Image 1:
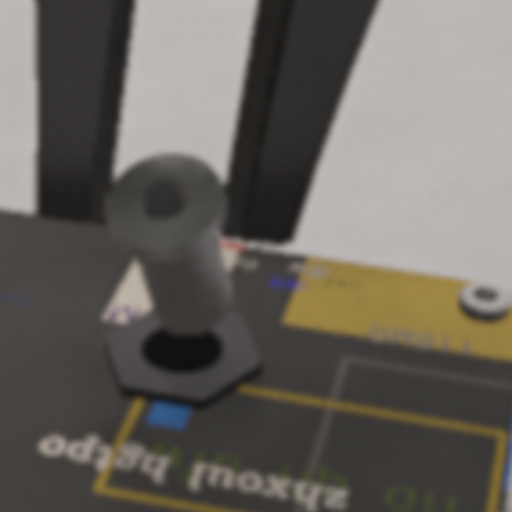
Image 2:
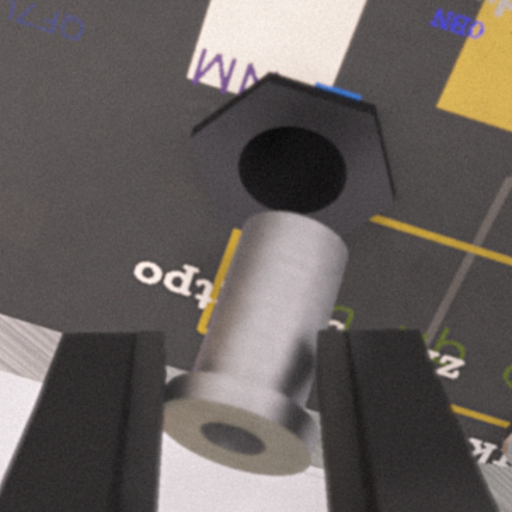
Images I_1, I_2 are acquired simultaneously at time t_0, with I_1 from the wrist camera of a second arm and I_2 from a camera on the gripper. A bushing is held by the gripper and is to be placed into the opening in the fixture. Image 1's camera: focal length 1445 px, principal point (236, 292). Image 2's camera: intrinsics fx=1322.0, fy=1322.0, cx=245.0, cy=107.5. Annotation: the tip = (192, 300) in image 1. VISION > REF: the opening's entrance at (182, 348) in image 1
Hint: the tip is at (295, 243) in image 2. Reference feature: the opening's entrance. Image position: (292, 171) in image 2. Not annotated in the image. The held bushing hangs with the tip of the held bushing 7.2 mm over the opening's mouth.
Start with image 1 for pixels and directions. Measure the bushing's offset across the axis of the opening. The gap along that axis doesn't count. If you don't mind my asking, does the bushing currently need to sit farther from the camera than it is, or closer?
farther
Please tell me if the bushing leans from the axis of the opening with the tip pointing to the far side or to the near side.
far side
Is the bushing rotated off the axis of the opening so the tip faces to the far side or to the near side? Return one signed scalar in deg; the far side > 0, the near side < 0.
19
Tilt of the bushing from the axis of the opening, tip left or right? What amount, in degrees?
right, 9 deg
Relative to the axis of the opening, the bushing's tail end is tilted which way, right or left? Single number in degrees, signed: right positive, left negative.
-9
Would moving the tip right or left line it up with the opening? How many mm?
left, 1 mm
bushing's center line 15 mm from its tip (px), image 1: (166, 207)
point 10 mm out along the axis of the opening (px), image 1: (181, 268)
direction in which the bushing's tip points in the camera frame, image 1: [0.13, 0.57, 0.81]
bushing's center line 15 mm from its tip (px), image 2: (237, 423)
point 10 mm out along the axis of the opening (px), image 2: (277, 251)
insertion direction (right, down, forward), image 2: [0.14, -0.55, 0.82]
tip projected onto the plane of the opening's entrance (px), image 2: (304, 187)
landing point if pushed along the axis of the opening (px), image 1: (192, 356)
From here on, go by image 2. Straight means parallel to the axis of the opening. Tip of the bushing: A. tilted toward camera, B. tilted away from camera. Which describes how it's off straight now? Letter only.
A
